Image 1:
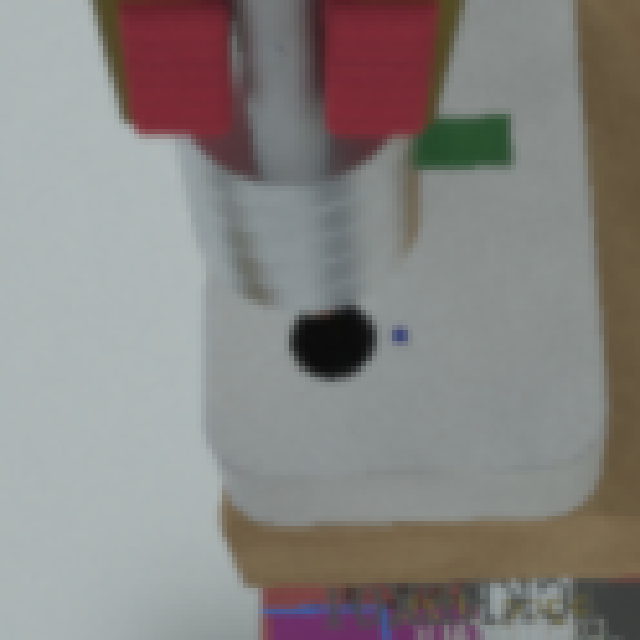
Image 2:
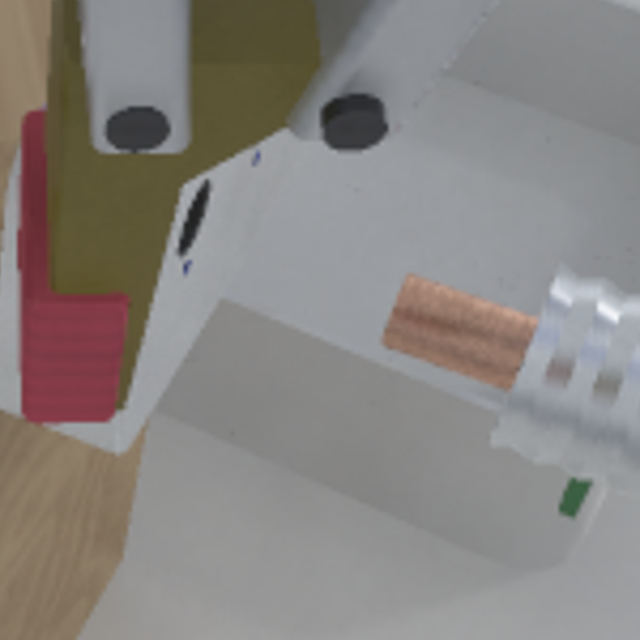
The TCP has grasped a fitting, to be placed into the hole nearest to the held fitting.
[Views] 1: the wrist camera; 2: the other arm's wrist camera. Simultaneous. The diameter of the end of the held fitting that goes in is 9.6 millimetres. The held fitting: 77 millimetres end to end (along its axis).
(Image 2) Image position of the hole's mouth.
[194, 219]
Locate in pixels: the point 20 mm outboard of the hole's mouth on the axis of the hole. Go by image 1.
[320, 273]
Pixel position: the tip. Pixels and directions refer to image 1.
[313, 275]
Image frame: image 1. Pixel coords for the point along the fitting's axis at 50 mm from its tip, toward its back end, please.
[286, 29]
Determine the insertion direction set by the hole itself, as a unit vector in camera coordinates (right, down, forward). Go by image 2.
[-0.89, -0.35, 0.27]
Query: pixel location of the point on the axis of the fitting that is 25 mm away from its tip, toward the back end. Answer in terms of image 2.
[593, 380]
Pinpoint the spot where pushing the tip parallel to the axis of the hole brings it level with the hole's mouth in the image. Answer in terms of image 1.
[332, 368]
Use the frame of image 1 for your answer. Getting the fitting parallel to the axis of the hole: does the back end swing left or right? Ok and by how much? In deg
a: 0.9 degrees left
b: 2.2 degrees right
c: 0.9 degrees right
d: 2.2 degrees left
d
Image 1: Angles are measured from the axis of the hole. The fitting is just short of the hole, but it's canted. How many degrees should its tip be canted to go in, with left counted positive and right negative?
-2.2°
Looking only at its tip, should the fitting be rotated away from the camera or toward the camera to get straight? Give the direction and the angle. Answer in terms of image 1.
Away from the camera, 1.5°
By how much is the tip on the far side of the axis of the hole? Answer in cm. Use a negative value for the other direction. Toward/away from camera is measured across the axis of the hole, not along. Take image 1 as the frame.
-0.4
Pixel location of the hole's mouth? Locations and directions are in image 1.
[333, 339]
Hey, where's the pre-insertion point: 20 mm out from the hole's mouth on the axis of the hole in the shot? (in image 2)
[342, 270]
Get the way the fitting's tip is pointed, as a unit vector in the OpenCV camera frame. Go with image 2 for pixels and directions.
[-0.91, -0.36, 0.23]
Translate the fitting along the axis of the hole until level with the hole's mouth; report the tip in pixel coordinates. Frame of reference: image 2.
[183, 234]
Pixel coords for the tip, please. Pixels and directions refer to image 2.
[394, 308]
